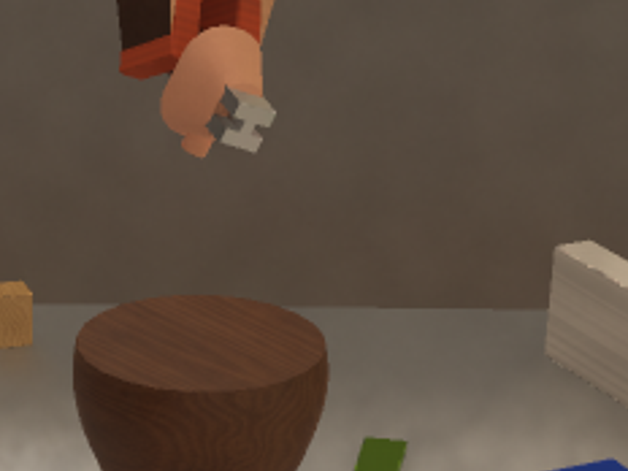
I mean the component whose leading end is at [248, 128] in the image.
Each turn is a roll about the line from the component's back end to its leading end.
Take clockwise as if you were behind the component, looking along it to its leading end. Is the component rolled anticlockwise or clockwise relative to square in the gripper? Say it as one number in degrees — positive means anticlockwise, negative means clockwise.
0
